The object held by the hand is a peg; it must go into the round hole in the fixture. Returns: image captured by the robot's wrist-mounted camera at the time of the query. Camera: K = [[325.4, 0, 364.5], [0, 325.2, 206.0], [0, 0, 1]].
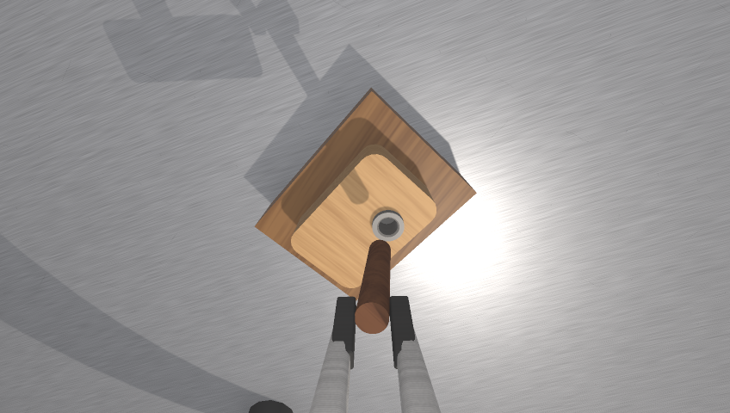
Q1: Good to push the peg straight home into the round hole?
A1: Not yet. Tilt the peg's rear end 3.2° right and 11.3° away from the camera, pivoting on its leading end. Shift the peg 6.3 mm right and 0.7 mm away from the camera. Then push it straight in.
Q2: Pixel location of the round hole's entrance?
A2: (388,227)
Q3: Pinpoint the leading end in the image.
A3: (379,250)
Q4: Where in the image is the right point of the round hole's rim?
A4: (397,226)
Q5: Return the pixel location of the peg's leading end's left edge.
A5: (369,250)
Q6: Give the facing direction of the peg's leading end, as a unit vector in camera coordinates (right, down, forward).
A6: [0.08, -0.21, 0.97]
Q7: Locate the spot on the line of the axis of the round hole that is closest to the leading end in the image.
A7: (391,250)
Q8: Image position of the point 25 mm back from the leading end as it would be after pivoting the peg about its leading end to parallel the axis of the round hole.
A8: (381,276)
